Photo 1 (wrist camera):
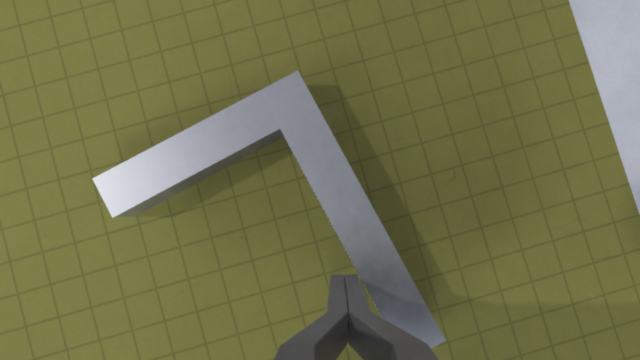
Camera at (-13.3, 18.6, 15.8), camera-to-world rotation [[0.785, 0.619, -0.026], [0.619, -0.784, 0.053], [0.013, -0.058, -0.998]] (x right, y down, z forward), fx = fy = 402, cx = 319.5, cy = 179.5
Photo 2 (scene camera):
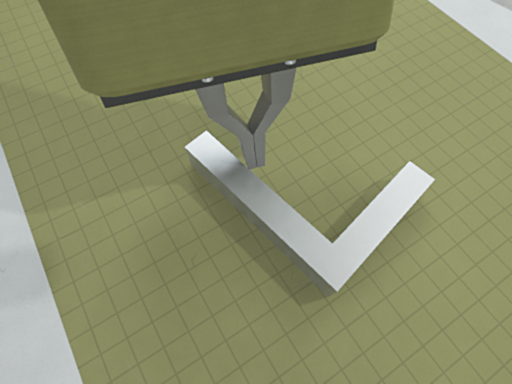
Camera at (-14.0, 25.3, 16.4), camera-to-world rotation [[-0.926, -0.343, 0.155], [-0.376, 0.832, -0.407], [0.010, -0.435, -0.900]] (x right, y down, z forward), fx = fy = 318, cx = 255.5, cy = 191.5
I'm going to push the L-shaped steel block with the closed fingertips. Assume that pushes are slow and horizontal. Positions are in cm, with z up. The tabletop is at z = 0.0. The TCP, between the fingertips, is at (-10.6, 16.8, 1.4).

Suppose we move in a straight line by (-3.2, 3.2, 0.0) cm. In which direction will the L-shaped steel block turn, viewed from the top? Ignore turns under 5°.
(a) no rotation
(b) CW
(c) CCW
c

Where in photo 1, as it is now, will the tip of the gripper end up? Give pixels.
(329, 162)
